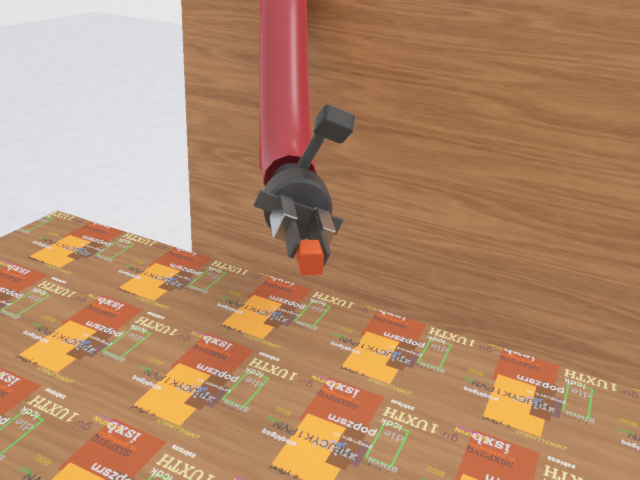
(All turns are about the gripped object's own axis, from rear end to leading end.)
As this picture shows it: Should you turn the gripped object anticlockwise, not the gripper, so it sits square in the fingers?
No
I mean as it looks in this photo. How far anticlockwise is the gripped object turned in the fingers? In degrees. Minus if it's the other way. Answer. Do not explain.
21.3
